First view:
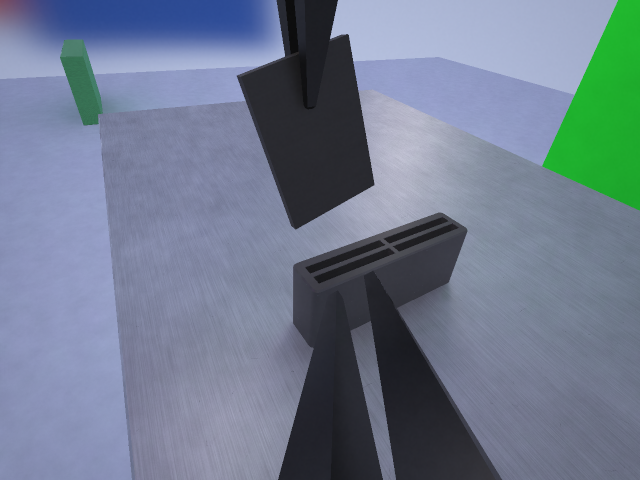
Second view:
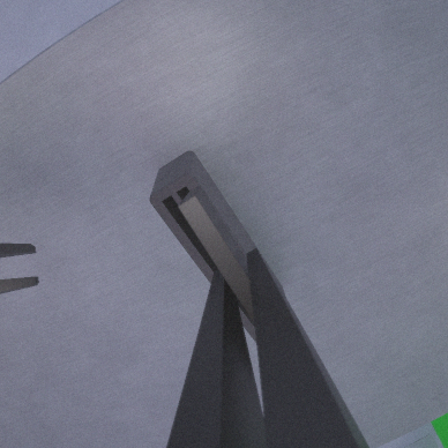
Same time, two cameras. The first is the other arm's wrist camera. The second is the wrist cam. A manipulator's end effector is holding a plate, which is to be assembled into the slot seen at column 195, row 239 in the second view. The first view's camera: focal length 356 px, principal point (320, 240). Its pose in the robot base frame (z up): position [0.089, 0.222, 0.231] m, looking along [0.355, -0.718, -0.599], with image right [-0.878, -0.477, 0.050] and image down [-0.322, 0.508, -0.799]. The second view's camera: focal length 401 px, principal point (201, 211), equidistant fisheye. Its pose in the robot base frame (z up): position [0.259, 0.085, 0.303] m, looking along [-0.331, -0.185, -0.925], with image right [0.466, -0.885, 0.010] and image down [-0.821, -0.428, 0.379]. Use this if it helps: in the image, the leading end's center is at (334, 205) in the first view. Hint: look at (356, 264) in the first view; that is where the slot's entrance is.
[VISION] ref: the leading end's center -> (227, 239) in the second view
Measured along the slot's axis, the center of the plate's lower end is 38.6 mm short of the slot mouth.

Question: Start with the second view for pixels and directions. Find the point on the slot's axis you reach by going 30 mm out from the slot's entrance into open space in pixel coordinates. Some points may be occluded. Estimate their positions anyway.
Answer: (195, 261)

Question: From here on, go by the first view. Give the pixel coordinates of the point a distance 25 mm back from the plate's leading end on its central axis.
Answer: (326, 174)

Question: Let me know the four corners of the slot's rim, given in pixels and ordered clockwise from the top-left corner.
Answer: (313, 276), (388, 247), (395, 252), (318, 283)

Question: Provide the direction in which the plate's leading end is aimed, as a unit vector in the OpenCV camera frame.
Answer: [0.24, 0.77, 0.59]

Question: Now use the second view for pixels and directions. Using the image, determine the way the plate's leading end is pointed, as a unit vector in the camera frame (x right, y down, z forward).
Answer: [0.01, -0.10, 1.00]

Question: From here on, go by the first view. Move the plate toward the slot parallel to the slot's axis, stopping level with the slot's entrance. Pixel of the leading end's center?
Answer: (330, 247)

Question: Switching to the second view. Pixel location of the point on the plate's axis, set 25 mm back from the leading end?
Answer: (230, 247)

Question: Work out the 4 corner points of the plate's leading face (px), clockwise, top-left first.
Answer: (189, 191), (199, 185), (263, 284), (253, 290)

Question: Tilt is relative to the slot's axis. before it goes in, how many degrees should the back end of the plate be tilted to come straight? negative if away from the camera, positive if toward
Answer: -17°

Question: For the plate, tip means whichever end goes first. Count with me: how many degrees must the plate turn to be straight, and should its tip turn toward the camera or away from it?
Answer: 17 degrees, toward the camera.

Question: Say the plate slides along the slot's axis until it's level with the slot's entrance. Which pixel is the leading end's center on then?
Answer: (223, 213)

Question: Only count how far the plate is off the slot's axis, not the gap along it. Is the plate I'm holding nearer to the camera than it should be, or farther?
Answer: It's nearer than it should be.

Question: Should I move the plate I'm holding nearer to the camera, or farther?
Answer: I should move it farther.

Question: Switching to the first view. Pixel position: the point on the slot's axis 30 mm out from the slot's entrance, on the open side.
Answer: (361, 231)

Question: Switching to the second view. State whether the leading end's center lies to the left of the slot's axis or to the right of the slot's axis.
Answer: right

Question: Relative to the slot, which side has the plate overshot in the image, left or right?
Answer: Right

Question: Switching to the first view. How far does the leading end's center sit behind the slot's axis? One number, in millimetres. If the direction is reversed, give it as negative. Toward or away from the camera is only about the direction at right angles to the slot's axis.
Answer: 16.1

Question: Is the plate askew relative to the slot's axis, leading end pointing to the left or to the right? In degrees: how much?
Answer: 17 deg right

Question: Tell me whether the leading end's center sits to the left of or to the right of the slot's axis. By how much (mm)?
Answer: 20.7 mm left
